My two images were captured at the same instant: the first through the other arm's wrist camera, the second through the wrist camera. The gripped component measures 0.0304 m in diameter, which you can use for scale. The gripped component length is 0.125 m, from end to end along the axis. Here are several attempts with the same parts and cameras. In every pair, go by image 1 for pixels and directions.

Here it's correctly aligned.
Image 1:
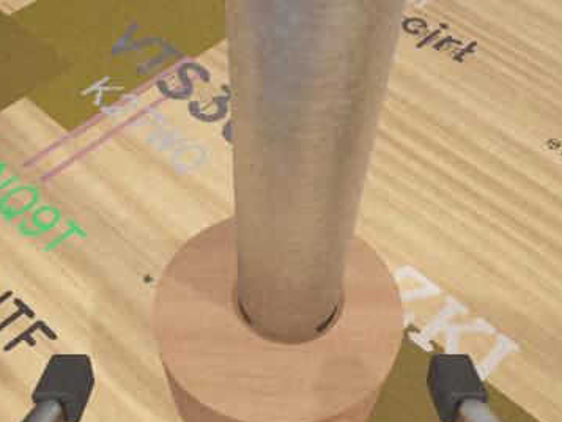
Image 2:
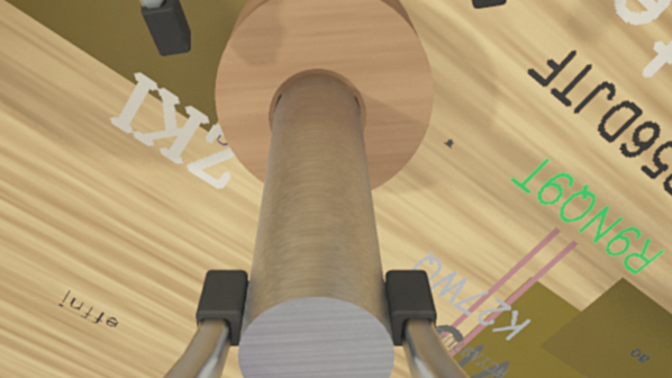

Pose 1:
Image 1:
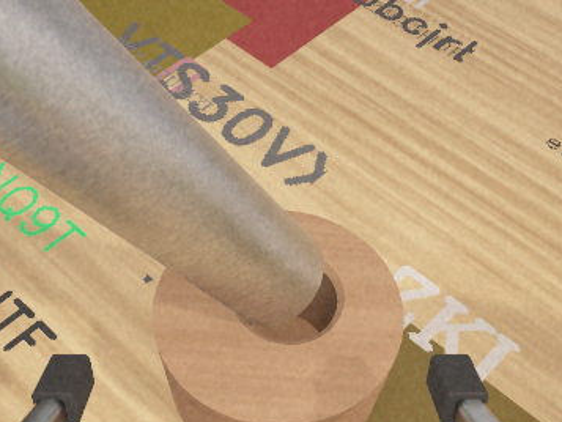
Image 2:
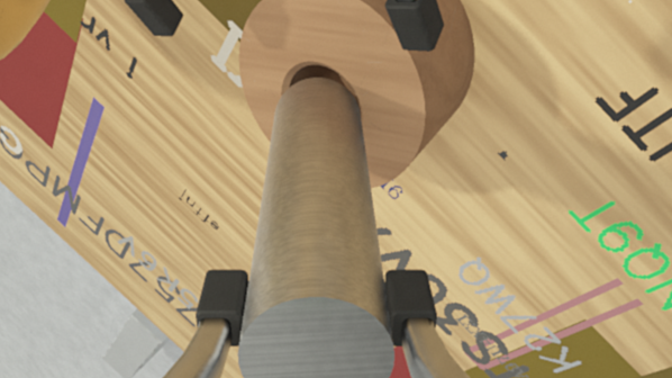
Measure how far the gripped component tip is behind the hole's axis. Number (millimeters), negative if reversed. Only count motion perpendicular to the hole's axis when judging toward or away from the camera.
0
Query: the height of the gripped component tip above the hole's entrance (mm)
8
